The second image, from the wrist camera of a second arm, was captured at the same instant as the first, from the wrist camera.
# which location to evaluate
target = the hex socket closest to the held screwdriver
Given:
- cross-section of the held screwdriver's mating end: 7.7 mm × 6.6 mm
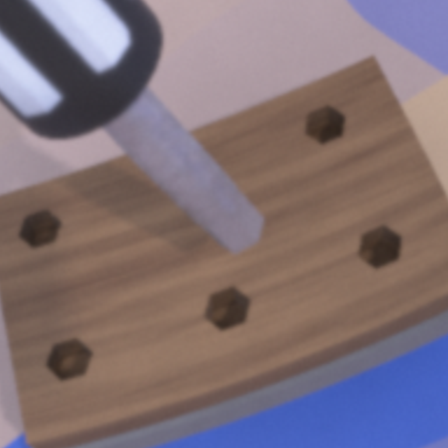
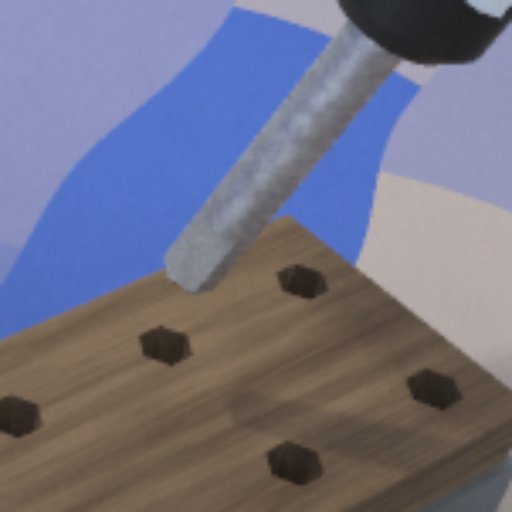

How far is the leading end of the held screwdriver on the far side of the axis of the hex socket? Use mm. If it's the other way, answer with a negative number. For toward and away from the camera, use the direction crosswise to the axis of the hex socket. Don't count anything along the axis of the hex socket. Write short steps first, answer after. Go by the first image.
The first image: leading end at (242, 232), hex socket at (227, 308)
The second image: leading end at (185, 276), hex socket at (165, 345)
Let g be the gap along the axis, d the offset away from the first image's camera, and s the offset to the right in the first image
s ≈ 3.9 mm
In the first image it looks 10.7 mm out along the axis: 0.32 g + 0.95 d - 0.04 s = 10.7
In the second image it looks 9.2 mm out along the axis: 0.74 g - 0.51 d - 0.44 s = 9.2
Solving: g = 18.4 mm, d = 5.2 mm
So: 5.2
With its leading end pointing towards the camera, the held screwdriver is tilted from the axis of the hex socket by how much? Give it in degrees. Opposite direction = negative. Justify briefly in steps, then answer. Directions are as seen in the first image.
Leading end at (242, 232)
50 mm back along its center line: (66, 44)
If it were straight, that would be at (215, 54)
The difference has a component of 61.9 px away from the camera
At about 7.35 px/mm, that's 61.9 / 7.35 = 8.4 mm
Its top leans asin(8.4 / 50) = 10° that way, so its leading end points towards the camera
So: 10
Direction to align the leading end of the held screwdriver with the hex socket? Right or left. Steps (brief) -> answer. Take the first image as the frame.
Leading end at (242, 232), hex socket at (227, 308)
Gap along the axis ≈ 18.4 mm
Pushed straight in, it lands at (247, 274)
Its miss has a component of 24.7 px right
Scale that way ≈ 6.26 px/mm
Offset = 24.7 / 6.26 = 3.9 mm
So: Left
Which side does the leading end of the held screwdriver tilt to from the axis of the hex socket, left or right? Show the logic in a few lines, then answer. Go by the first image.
Leading end at (242, 232)
50 mm back along its center line: (66, 44)
If it were straight, that would be at (215, 54)
The difference has a component of 149.0 px left
At about 9.0 px/mm, that's 149.0 / 9.0 = 16.6 mm
Its top leans asin(16.6 / 50) = 19° that way, so its leading end points right
So: Right
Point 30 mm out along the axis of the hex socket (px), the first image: (215, 241)
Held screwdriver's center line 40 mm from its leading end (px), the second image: (377, 35)
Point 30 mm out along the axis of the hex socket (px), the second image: (206, 173)
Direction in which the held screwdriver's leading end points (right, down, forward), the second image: [-0.42, 0.64, 0.64]
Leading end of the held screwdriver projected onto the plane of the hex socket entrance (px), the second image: (161, 378)
